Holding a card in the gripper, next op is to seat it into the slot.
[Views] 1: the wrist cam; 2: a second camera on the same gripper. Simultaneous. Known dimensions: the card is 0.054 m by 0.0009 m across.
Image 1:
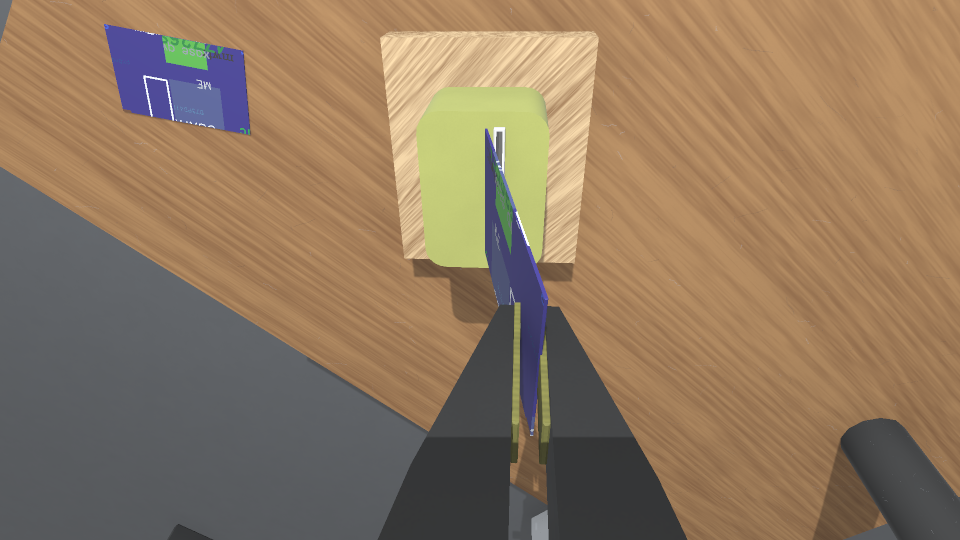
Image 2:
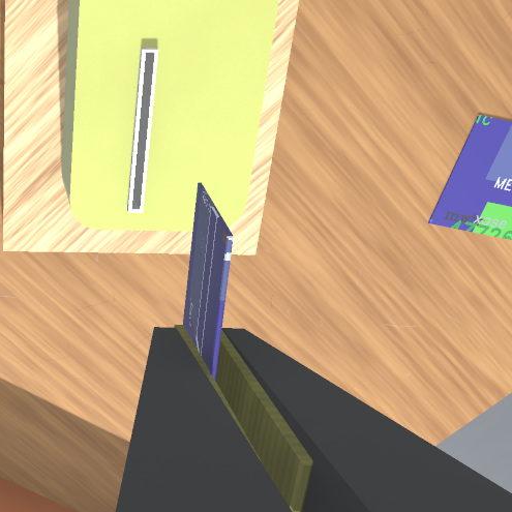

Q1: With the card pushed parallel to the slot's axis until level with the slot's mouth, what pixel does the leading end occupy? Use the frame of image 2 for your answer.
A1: x=141, y=208
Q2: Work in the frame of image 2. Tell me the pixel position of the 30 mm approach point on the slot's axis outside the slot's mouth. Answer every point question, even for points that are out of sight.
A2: x=159, y=149
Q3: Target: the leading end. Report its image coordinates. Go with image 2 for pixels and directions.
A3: x=189, y=280
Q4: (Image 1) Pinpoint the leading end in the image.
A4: x=485, y=195
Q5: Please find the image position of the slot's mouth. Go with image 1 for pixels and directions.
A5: x=498, y=183
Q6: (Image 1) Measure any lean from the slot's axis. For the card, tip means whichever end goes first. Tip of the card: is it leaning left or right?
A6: Left.
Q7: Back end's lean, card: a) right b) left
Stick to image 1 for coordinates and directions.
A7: a
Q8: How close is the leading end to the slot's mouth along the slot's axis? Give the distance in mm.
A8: 76.1 mm
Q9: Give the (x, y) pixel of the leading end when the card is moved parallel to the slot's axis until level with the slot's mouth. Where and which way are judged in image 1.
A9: x=495, y=131
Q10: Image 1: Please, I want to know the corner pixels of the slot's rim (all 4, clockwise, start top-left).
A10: x=496, y=131, x=502, y=131, x=501, y=229, x=495, y=229
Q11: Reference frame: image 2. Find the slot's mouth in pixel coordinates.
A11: x=142, y=134
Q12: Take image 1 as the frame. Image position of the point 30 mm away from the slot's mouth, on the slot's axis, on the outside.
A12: x=496, y=208
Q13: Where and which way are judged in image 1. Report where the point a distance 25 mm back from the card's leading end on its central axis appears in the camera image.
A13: x=497, y=234
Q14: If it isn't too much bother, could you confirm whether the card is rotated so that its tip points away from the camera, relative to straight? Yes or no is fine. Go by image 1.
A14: No
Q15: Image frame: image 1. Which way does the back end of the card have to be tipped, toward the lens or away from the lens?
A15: Toward the lens
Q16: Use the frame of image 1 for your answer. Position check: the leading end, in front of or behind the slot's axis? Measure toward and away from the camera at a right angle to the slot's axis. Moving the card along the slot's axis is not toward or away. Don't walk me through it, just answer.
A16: in front
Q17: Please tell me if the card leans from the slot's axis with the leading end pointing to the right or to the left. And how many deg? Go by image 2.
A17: right, 12°
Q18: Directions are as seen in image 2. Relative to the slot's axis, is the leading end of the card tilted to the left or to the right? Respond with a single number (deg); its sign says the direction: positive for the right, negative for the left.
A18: +12
